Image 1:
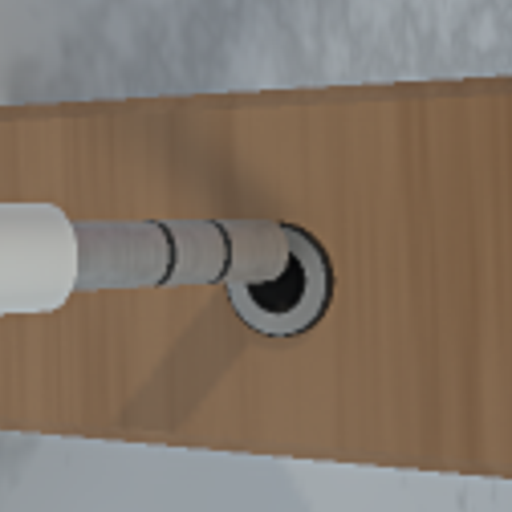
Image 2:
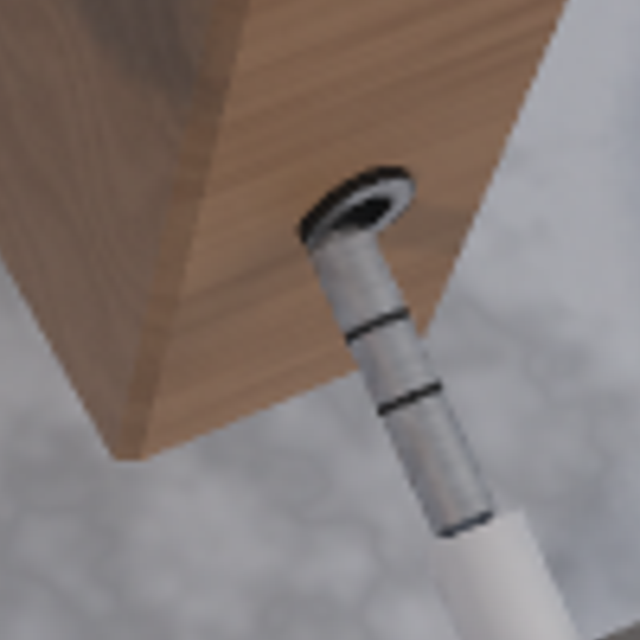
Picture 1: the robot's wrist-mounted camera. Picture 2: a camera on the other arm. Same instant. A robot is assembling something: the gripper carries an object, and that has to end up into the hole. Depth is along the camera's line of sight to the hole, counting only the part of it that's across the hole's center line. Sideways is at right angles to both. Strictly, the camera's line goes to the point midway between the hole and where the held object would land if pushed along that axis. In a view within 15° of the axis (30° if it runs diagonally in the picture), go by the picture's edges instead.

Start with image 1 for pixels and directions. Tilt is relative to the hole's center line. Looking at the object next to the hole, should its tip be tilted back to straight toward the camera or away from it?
Its tip should be tilted back away from the camera.
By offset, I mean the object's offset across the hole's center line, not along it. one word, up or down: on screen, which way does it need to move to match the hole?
down
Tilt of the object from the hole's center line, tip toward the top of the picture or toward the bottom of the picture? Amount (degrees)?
down, 4 degrees
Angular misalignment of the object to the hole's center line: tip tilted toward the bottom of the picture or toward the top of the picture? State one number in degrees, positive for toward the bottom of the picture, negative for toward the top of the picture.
4
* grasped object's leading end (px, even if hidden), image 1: (271, 250)
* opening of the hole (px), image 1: (275, 280)
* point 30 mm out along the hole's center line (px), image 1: (118, 304)
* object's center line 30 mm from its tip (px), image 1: (43, 256)
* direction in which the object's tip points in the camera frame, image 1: [0.77, 0.02, 0.64]
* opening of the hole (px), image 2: (360, 216)
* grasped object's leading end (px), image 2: (335, 234)
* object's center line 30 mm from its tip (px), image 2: (469, 530)
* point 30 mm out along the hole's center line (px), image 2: (530, 480)
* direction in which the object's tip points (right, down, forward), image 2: [-0.37, -0.91, 0.21]
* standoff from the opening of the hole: 0.8 mm
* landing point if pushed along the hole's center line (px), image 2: (331, 228)
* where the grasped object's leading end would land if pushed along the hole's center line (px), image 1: (275, 249)
